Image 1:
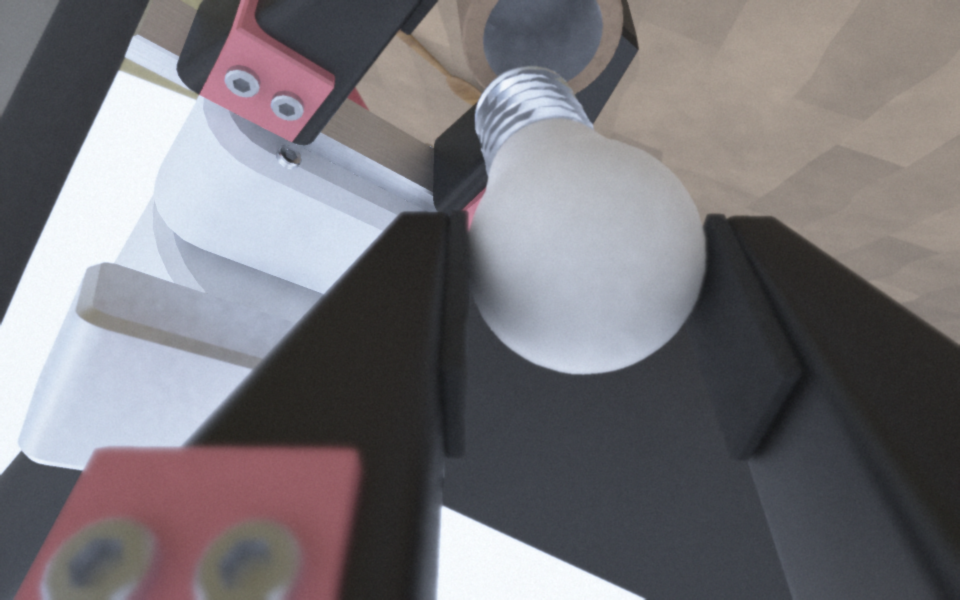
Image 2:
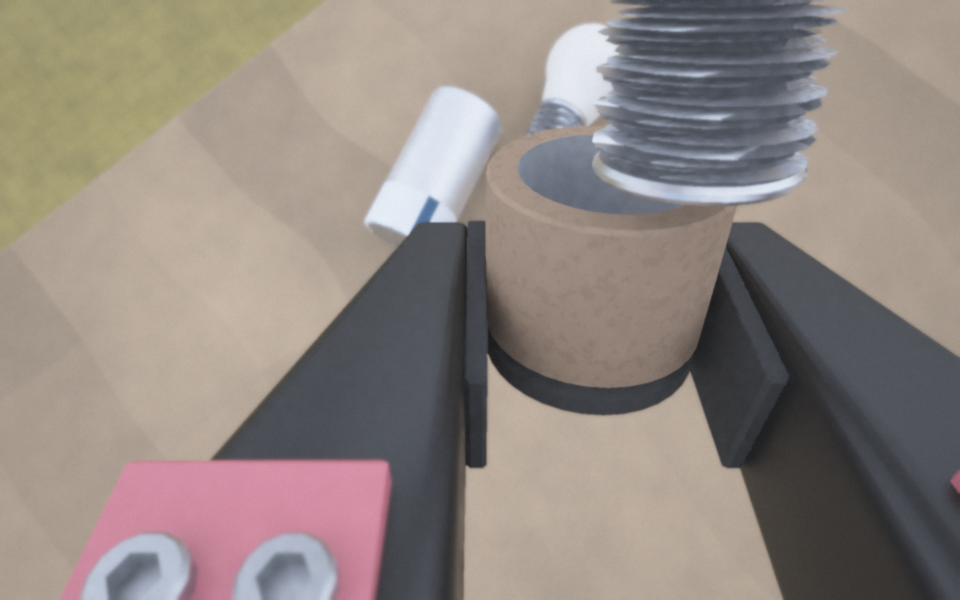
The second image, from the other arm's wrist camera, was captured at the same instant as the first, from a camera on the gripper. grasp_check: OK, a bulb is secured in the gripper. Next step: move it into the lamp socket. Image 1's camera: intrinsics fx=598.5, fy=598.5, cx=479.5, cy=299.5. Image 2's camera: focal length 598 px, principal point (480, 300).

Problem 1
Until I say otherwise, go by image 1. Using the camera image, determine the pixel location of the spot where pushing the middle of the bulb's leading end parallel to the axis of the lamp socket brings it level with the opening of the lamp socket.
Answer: (520, 97)
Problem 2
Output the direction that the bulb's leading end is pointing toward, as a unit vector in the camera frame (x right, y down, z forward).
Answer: [-0.15, -0.72, 0.68]
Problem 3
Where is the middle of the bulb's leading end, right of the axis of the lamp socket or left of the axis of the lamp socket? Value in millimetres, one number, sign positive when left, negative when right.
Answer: +5.6
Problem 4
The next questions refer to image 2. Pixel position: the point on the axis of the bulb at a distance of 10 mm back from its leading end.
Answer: (711, 41)
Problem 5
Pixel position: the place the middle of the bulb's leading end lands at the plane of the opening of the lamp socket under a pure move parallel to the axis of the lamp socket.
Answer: (682, 217)
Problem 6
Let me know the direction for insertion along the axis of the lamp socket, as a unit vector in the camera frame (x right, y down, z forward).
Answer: [0.00, 0.80, 0.60]
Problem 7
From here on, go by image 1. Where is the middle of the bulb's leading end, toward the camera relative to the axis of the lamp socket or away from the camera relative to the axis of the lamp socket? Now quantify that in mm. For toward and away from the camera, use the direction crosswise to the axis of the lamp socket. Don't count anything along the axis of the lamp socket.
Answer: Away, 9.2 mm
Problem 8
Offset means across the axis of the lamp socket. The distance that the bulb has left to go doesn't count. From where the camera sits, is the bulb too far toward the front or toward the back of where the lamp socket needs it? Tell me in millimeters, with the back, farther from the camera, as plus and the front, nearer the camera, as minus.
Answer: +9.2 mm
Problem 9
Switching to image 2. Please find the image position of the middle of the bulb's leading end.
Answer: (692, 173)
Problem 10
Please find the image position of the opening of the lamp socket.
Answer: (610, 169)
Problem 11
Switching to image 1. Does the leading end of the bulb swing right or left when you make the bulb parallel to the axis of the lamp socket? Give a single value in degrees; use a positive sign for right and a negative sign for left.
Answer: +5
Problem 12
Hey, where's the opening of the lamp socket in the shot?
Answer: (542, 37)
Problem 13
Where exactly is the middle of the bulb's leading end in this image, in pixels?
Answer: (524, 112)
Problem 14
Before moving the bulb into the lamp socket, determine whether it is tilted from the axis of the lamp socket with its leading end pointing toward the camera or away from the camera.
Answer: Away
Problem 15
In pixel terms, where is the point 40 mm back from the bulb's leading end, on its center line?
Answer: (592, 284)
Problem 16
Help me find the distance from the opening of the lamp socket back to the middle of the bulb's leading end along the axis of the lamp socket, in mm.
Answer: 4.1 mm
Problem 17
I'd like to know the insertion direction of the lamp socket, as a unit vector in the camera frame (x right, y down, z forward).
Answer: [-0.09, -0.80, 0.59]
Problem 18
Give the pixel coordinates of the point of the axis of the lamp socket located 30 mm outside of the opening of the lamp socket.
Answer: (580, 169)
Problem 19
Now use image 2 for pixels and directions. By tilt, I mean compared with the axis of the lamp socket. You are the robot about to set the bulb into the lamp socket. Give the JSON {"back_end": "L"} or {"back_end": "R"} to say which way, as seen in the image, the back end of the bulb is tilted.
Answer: {"back_end": "L"}
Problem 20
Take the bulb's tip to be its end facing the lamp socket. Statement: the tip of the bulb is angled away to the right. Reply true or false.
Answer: true
